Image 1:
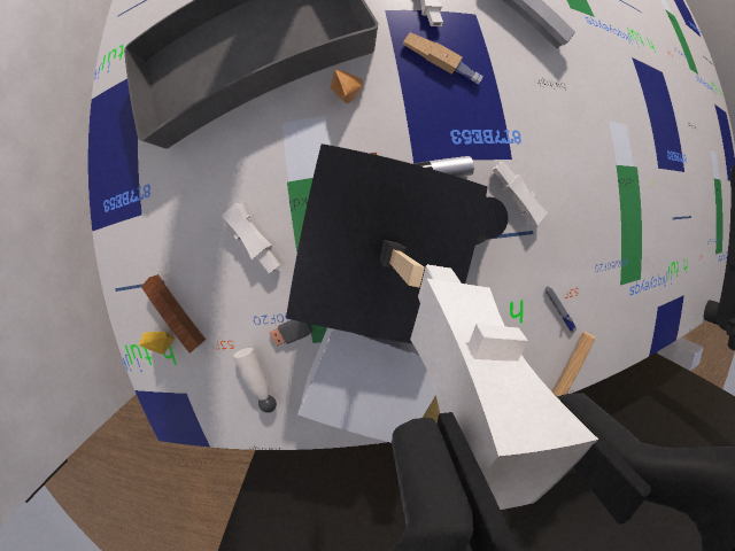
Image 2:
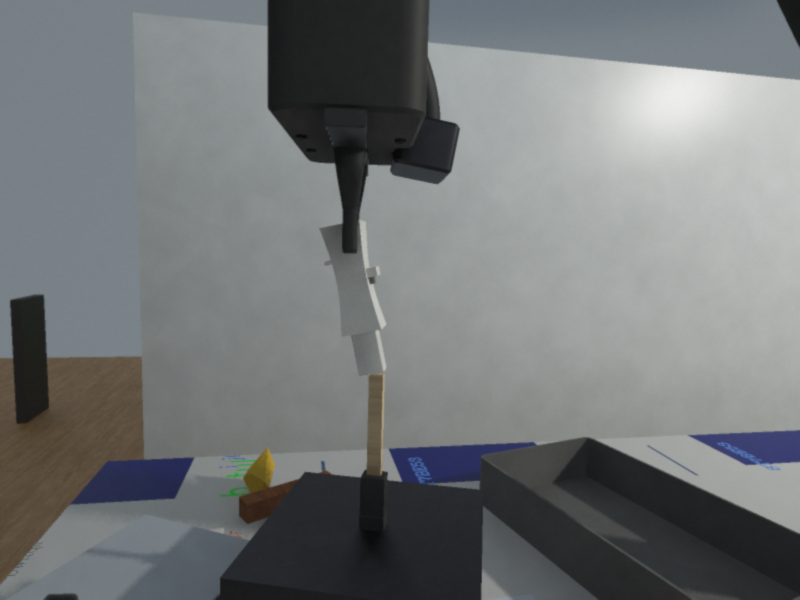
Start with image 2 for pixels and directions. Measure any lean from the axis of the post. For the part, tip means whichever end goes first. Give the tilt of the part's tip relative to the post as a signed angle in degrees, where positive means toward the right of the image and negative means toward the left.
+13°
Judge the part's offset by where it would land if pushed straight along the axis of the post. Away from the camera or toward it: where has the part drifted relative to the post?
Toward it
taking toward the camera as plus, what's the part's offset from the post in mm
+5.7 mm
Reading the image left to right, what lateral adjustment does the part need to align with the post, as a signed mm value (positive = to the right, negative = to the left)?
+1.8 mm
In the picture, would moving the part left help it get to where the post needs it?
No
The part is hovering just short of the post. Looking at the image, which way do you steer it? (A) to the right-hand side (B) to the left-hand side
A
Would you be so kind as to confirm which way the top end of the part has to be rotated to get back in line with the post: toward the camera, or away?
Toward
